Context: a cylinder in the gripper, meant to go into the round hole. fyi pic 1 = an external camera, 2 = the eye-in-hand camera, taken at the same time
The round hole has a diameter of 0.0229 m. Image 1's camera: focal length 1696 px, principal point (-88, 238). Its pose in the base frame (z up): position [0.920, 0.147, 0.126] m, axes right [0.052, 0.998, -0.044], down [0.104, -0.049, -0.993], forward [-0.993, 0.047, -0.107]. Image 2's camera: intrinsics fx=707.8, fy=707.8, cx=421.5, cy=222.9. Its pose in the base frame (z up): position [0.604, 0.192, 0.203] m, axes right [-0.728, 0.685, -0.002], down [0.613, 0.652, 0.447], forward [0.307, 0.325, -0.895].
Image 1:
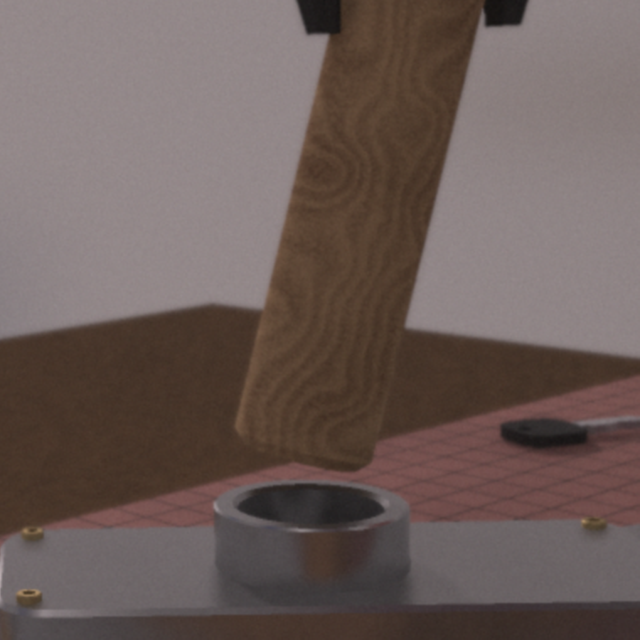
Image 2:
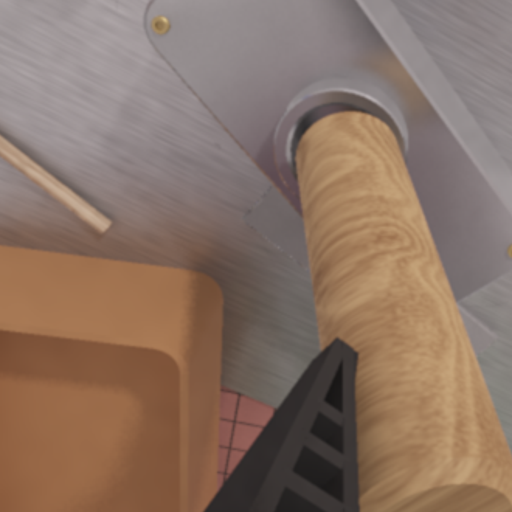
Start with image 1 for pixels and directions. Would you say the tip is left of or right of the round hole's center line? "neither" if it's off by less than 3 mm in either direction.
neither
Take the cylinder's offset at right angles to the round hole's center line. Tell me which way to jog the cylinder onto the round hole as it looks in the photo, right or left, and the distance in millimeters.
Right, 1.5 millimeters
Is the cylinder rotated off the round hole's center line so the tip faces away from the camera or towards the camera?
Towards
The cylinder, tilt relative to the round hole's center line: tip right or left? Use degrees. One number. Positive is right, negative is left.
-14
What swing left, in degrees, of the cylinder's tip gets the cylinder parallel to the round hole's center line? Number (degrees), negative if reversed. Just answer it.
-14
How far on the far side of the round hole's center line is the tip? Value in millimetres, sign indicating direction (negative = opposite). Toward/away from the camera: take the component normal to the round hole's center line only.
3.4
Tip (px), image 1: (299, 456)
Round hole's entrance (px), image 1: (310, 502)
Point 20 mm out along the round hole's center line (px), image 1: (307, 379)
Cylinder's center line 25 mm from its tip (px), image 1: (336, 306)
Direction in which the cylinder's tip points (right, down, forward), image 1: [-0.22, 0.97, 0.05]
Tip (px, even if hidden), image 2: (346, 153)
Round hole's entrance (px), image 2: (340, 154)
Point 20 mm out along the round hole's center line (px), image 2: (329, 190)
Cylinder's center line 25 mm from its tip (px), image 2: (363, 219)
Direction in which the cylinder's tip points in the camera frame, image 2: [-0.21, -0.58, 0.79]
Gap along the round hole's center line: 6.8 mm
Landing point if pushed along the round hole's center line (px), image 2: (349, 142)
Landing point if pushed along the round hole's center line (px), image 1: (300, 497)
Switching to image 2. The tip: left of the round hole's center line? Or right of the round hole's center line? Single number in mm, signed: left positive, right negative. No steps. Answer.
-1.3
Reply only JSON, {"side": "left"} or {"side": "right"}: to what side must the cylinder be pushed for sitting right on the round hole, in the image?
{"side": "left"}
